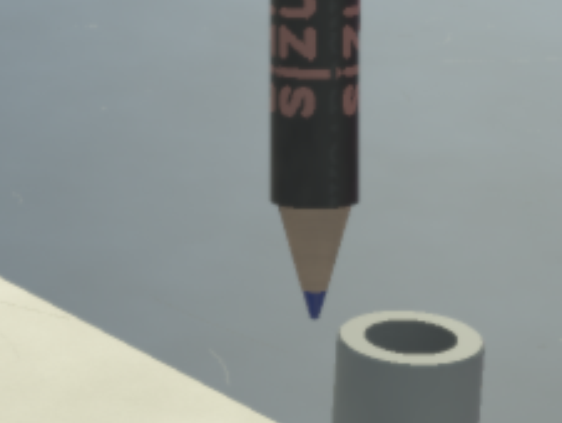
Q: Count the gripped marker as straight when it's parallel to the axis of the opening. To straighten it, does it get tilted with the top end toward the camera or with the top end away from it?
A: Top toward

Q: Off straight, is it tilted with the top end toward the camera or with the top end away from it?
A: Top away

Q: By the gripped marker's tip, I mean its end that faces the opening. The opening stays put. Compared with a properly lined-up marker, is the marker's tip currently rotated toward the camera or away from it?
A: The tip is rotated 8° toward the camera.

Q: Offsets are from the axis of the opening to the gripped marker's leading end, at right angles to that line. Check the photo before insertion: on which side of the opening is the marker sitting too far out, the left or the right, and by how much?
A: The left, 12.5 mm

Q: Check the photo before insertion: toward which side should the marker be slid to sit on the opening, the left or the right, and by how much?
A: The right, 12.5 mm

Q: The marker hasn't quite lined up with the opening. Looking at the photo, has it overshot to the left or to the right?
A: It has overshot to the left.

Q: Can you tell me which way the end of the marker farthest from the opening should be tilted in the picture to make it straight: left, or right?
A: Right

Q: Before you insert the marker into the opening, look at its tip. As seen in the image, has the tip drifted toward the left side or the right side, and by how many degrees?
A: The right side, 3 degrees

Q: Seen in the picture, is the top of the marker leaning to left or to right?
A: left

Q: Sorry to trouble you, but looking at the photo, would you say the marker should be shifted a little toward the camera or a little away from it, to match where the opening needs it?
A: away
